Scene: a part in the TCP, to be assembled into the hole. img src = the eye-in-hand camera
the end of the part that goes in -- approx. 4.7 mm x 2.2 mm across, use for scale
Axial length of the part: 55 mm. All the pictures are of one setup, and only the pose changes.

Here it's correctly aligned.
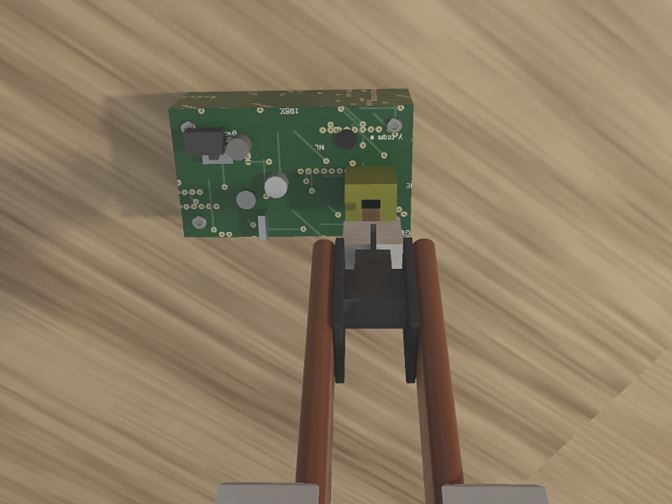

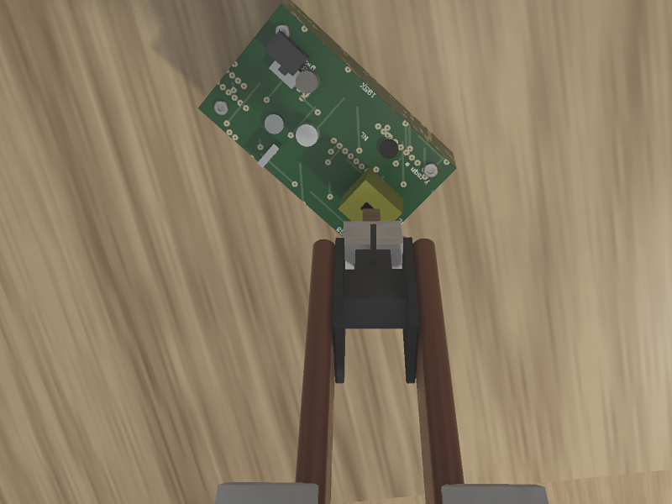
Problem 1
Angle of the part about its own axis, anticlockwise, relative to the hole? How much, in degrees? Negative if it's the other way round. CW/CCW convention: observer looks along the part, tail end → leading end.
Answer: 42.6
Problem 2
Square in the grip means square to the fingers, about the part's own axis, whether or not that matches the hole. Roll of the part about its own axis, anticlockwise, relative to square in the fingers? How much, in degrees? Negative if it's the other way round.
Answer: 0.0
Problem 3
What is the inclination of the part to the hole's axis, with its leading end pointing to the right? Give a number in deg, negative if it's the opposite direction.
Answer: -5.6
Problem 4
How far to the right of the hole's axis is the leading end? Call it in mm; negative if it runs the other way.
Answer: 0
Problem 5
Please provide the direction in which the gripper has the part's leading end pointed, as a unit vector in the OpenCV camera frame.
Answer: [0.03, -0.41, 0.91]

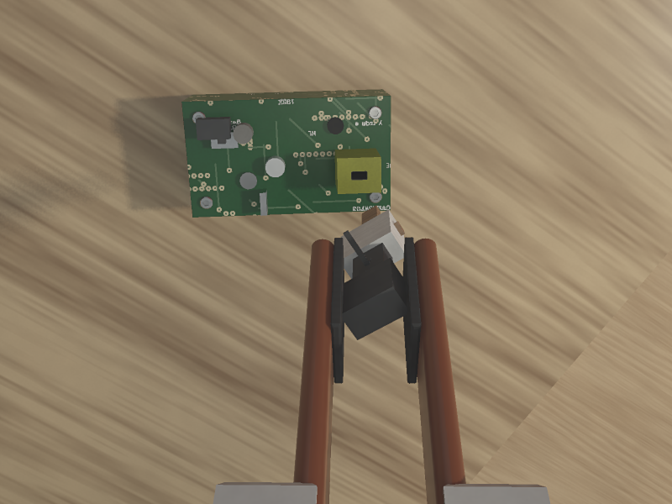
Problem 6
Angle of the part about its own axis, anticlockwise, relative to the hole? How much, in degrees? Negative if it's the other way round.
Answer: 31.2
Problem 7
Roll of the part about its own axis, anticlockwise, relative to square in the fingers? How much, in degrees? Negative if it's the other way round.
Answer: 31.2
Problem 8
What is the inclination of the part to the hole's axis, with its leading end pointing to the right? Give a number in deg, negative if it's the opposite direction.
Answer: 4.7
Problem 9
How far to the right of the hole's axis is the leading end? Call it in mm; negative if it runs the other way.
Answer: 0
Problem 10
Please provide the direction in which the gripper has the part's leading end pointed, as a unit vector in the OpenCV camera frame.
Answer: [0.03, -0.41, 0.91]

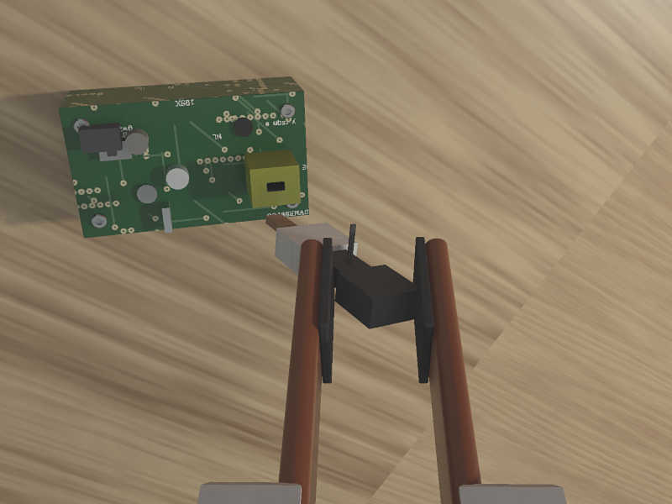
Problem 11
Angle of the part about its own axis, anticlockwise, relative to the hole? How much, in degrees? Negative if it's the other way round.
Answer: -7.5
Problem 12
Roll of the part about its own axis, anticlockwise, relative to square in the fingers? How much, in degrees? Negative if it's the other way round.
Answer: -7.9
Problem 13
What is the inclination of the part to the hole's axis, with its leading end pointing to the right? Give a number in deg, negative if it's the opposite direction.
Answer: -17.4
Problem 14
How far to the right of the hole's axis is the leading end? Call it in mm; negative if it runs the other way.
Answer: -4
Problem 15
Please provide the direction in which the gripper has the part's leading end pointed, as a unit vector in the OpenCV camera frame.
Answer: [-0.52, -0.37, 0.77]

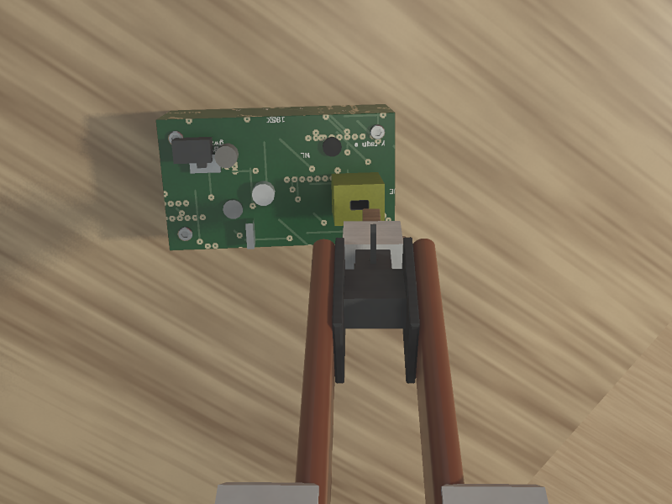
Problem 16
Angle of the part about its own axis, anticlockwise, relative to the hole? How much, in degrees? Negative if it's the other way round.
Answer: 0.0
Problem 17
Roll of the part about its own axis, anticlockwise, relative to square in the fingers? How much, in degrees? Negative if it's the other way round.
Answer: 0.0
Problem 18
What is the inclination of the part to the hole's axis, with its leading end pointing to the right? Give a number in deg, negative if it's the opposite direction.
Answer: 4.8
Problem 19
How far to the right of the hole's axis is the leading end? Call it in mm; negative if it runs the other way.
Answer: 2
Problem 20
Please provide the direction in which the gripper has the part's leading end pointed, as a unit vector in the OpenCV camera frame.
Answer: [0.03, -0.41, 0.91]
